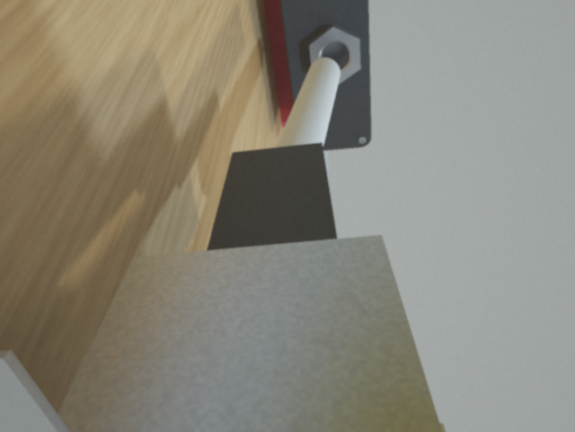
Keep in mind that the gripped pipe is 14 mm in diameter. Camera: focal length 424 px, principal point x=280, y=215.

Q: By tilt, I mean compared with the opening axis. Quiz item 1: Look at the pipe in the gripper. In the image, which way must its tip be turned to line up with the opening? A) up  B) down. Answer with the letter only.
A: B
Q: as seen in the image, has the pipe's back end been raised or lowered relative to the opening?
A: it's been lowered.
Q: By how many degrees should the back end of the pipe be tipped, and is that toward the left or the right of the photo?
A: 6°, toward the right.
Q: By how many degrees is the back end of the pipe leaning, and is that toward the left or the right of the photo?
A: 6°, toward the left.
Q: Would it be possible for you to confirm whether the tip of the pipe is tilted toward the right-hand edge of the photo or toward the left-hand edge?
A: It is tilted toward the right-hand edge.
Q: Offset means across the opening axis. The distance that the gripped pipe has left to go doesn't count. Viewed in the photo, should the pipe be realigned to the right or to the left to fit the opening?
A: Right
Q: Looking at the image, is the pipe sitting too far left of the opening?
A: Yes
